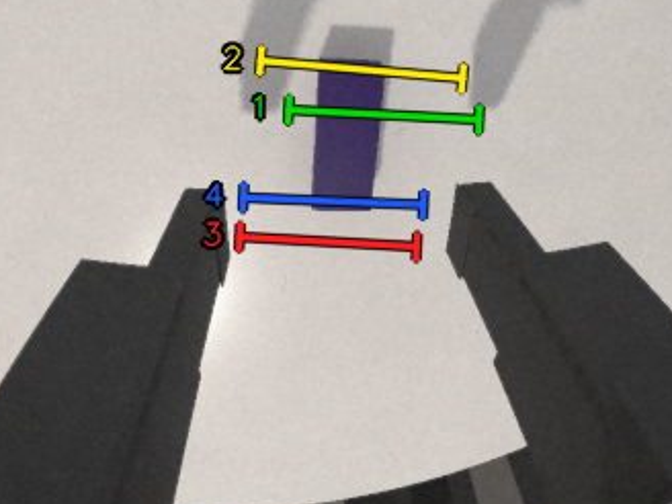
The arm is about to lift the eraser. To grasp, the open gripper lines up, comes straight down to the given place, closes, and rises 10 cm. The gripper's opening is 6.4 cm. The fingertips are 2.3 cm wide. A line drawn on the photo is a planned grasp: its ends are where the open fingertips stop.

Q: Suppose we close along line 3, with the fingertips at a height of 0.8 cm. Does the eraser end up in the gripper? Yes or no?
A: No
